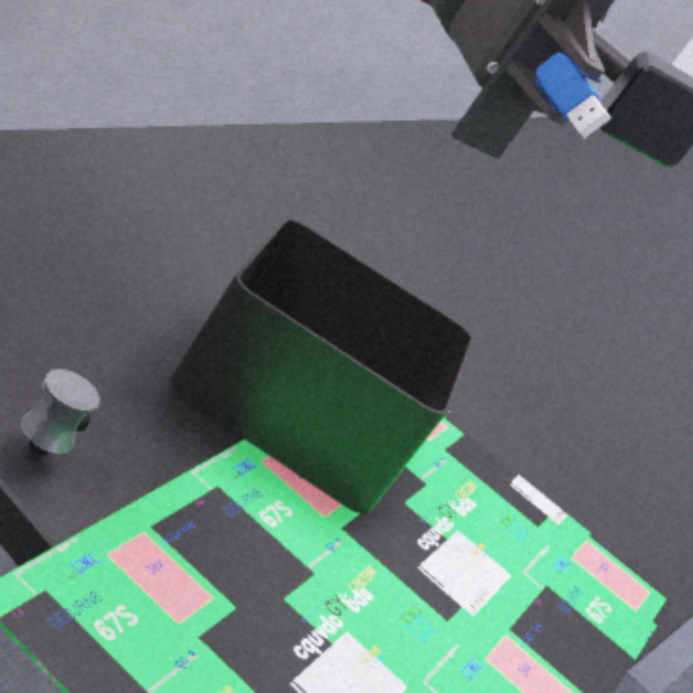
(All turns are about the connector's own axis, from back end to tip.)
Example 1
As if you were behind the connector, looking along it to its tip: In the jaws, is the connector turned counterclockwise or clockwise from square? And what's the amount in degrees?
counterclockwise, 19°
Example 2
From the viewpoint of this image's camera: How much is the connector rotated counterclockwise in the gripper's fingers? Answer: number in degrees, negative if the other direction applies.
-19
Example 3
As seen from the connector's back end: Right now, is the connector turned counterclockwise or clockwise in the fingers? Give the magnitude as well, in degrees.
counterclockwise, 19°
